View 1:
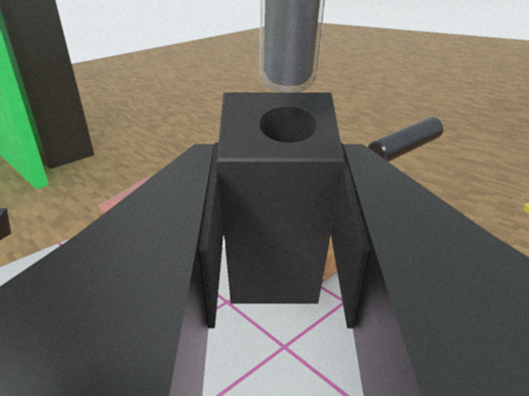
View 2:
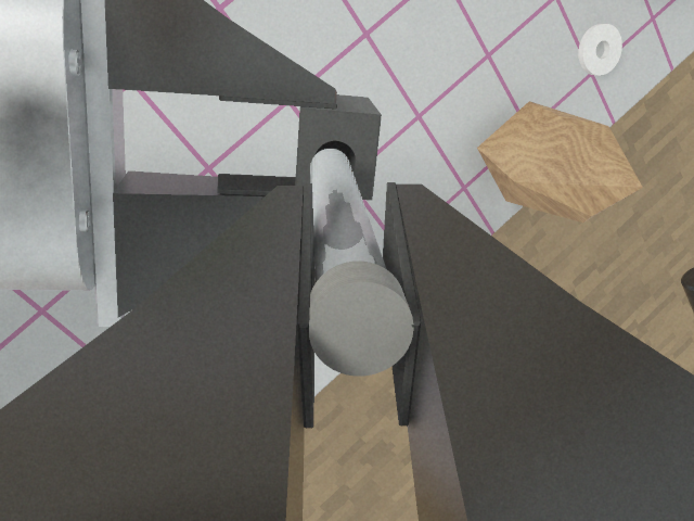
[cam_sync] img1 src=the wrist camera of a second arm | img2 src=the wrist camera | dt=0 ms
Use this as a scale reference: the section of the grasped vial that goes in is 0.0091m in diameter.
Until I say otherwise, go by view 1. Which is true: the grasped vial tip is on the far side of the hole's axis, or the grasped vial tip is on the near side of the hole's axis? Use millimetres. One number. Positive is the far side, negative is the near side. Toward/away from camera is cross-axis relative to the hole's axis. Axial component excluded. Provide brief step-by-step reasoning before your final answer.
Tip at [287, 78], hole at [287, 124]
Gap along the axis ≈ 10.1 mm
Pushed straight in, it lands at [285, 128]
Its miss has a component of 4.7 px to the near side
Scale that way ≈ 3.56 px/mm
Offset = 4.7 / 3.56 = 1.3 mm
Final answer: -1.3

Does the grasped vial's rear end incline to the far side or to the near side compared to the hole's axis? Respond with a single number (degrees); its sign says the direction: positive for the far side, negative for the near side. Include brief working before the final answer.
Tip at [287, 78]
10 mm back along its center line: [291, 17]
If it were straight, that would be at [290, 18]
The difference has a component of 1.1 px to the far side
At about 3.27 px/mm, that's 1.1 / 3.27 = 0.3 mm
Its rear end leans asin(0.3 / 10) = 2° that way, so its tip points to the near side
Final answer: 2
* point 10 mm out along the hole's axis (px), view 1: [290, 74]
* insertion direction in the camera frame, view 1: [0.00, 0.68, 0.74]
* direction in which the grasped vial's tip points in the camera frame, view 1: [-0.01, 0.70, 0.71]
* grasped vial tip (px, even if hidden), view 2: [330, 167]
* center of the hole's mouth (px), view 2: [334, 161]
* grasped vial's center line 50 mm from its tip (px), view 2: [343, 239]
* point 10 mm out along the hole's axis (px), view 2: [335, 170]
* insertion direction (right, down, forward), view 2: [-0.03, -0.34, 0.94]
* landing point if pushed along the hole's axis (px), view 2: [329, 159]
